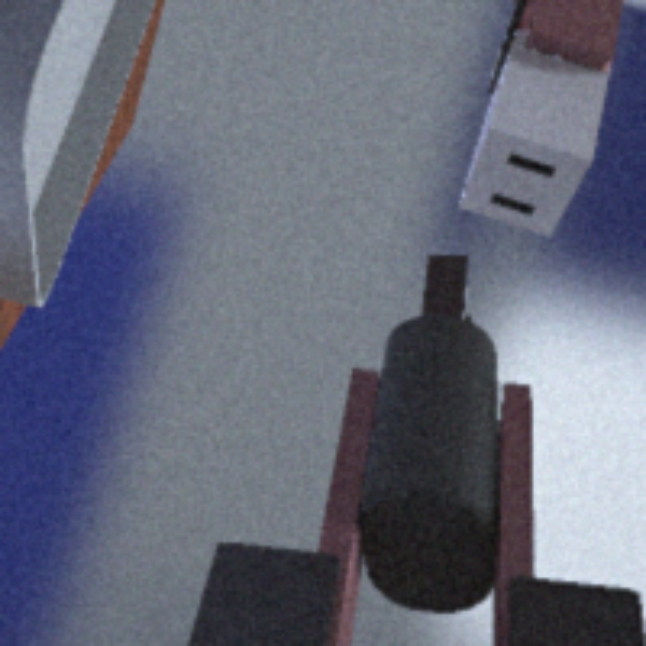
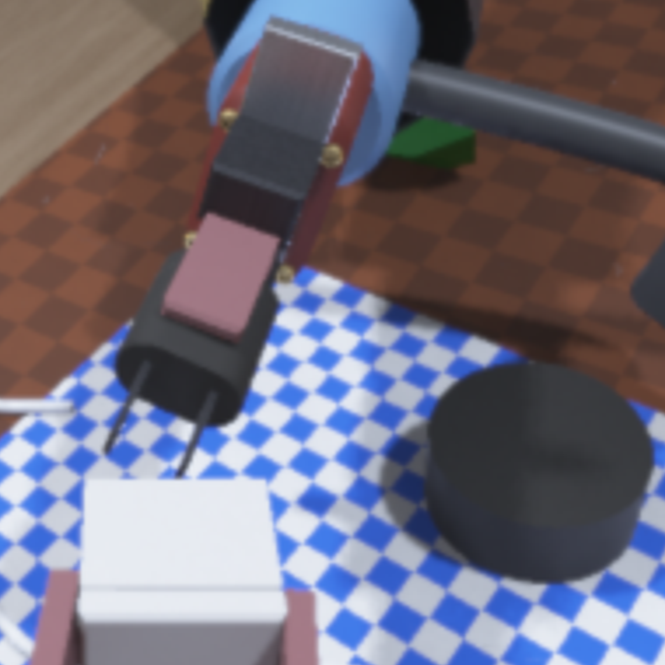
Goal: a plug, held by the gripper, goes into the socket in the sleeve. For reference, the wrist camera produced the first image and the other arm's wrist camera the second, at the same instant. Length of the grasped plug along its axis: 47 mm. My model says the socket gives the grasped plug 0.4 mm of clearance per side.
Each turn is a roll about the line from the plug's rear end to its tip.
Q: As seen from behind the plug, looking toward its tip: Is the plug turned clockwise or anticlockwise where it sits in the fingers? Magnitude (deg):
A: 5° anticlockwise
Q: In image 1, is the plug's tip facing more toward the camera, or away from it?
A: Away
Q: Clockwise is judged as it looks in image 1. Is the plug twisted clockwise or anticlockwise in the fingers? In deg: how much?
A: 5° anticlockwise
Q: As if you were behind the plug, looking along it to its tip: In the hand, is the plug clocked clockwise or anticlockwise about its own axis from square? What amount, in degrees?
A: 5° anticlockwise
